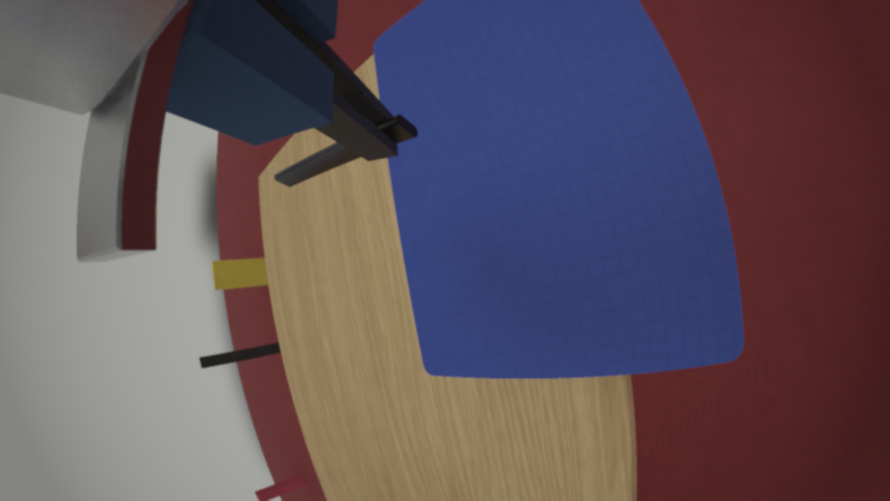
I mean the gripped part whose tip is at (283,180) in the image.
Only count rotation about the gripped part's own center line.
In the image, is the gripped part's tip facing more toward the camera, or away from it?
away
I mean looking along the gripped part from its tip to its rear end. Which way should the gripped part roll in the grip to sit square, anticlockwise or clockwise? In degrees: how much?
clockwise, 17°
